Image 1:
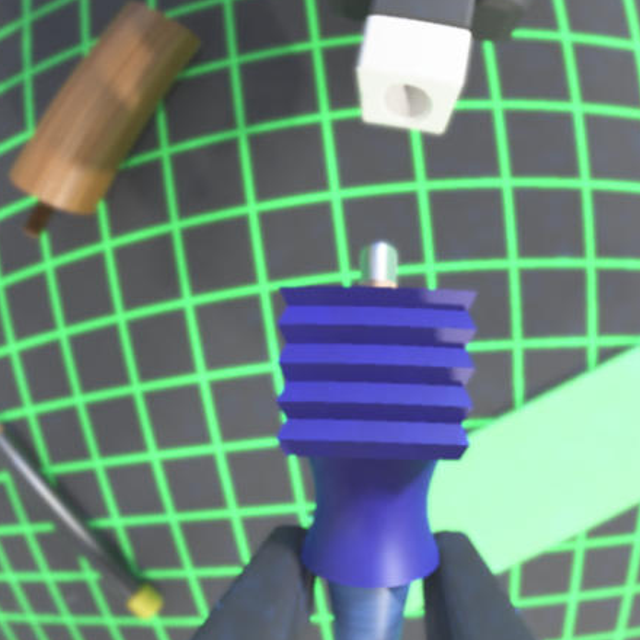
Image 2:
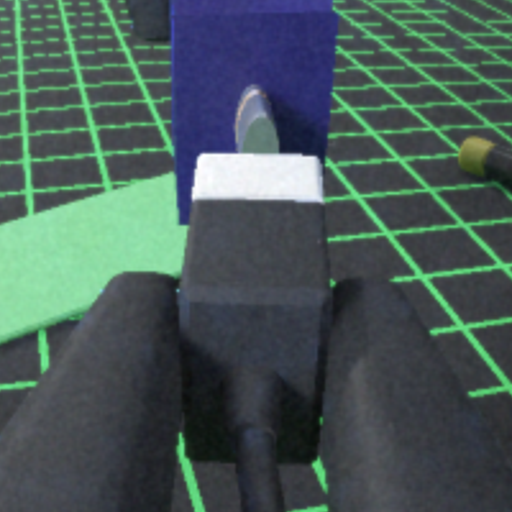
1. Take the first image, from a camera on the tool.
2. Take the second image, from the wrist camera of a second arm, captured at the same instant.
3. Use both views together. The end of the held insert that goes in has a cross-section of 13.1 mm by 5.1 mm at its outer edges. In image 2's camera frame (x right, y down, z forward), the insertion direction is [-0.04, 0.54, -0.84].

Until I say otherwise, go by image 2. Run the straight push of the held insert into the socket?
No. Swing the held insert's back end 8° right and 8° to the far side, pivoting on its tip. Move the held insert 1.9 mm to the near side. Then guide it straight in.

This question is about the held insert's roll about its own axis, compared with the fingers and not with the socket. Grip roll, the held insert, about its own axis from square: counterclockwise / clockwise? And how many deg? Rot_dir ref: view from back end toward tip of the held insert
0°

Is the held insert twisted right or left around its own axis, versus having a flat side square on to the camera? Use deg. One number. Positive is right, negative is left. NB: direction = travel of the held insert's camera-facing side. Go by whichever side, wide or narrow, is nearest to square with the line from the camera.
12
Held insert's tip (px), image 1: (378, 253)
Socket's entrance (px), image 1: (405, 104)
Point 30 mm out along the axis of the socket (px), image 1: (369, 309)
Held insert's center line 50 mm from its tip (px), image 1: (368, 595)
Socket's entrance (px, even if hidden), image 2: (257, 237)
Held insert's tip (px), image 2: (259, 156)
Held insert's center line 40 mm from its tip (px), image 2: (230, 17)
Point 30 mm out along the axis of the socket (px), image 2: (260, 117)
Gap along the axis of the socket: 22.0 mm
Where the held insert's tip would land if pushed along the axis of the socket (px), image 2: (257, 252)
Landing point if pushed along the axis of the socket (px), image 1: (404, 109)

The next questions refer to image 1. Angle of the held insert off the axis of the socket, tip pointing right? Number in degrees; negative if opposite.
-8

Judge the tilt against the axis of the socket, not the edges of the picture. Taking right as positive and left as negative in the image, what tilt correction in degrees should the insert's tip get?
8°
